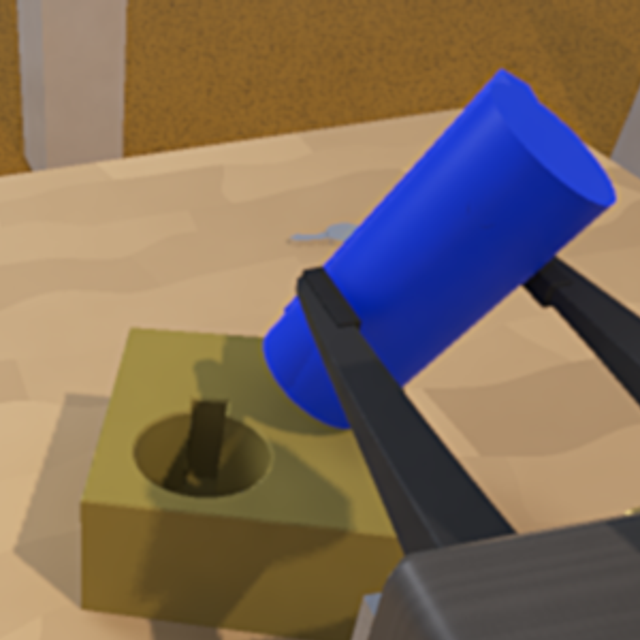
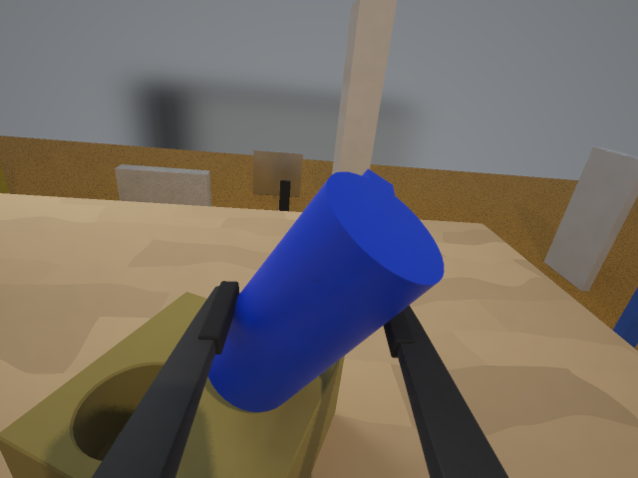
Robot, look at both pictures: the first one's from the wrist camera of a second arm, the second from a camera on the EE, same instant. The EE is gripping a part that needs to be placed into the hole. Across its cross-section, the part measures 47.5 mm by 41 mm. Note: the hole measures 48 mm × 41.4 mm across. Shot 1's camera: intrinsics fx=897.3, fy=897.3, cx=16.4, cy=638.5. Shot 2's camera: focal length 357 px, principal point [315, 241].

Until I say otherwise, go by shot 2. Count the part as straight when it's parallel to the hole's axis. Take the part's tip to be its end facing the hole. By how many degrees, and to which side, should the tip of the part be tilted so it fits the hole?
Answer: 22° to the right

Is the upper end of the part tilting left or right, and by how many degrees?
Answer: Right, 22 degrees

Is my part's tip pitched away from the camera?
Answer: Yes.

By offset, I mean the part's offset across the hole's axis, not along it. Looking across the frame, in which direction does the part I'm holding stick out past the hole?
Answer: To the right.

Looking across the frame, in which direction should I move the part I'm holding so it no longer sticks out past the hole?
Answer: To the left.

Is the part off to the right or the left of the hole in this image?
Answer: The right

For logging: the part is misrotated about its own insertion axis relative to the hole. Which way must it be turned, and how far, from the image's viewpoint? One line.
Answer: clockwise 21 degrees

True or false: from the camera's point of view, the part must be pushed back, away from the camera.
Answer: False
